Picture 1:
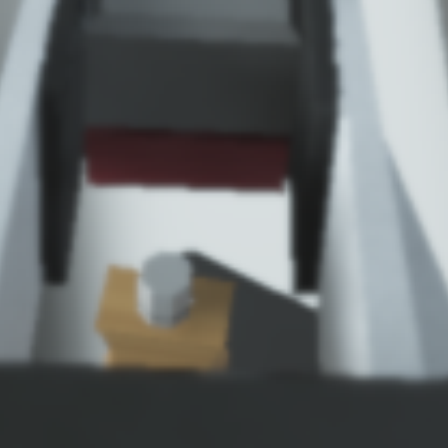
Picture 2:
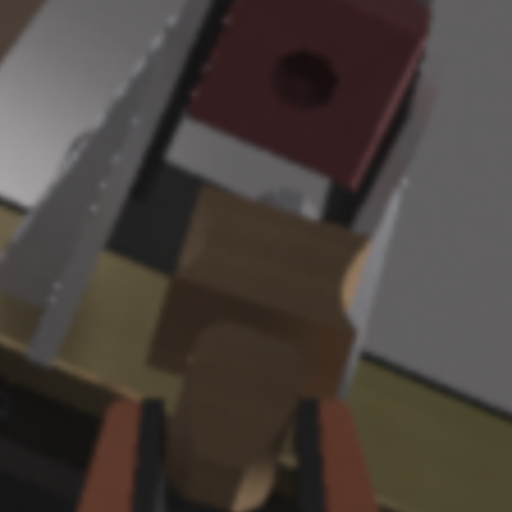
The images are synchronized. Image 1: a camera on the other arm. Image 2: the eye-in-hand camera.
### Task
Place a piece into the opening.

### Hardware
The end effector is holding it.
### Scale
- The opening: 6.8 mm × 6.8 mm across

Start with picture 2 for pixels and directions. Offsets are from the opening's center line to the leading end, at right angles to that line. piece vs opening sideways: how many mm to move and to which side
1.6 mm, left
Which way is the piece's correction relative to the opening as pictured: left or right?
Left
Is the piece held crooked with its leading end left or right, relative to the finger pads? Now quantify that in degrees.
8° right
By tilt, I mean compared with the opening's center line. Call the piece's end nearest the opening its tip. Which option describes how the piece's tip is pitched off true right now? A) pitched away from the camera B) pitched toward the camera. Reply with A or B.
A
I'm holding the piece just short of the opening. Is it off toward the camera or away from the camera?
It's off away from the camera.
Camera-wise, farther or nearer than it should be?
Farther
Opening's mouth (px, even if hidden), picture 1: [188, 117]
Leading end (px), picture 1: [165, 272]
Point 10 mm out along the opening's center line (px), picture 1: [185, 176]
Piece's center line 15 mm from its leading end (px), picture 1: [164, 335]
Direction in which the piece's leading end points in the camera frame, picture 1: [0.05, -0.73, -0.69]
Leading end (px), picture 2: [283, 217]
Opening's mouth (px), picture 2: [303, 80]
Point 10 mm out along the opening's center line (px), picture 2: [292, 121]
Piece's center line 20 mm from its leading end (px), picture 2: [257, 319]
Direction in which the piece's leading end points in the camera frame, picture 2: [0.13, -0.36, 0.92]
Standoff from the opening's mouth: 27.8 mm
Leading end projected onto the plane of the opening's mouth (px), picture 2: [316, 91]
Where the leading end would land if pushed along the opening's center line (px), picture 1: [172, 120]
